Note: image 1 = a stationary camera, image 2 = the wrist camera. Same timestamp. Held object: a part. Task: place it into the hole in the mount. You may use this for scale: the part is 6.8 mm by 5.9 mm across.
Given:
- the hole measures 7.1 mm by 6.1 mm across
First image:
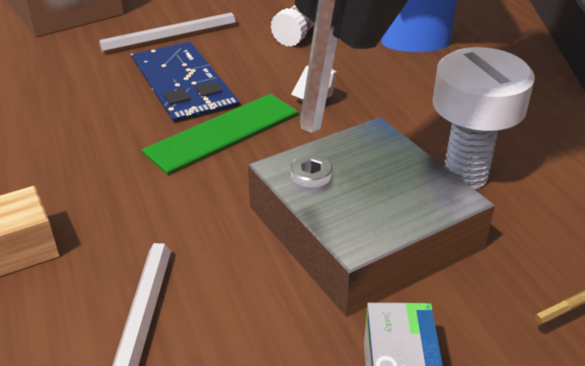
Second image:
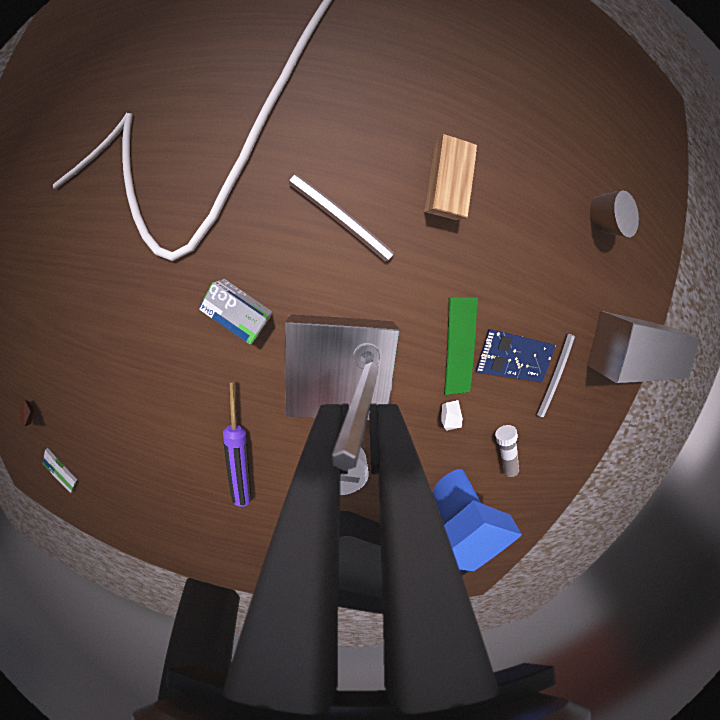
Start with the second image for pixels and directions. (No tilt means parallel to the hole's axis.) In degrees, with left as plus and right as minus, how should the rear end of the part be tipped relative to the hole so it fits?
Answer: -12°
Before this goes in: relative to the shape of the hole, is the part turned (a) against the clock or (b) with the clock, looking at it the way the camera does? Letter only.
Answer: a
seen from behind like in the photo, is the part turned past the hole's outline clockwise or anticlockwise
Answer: anticlockwise
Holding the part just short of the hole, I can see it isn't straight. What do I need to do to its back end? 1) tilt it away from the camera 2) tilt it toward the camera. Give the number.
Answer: 1
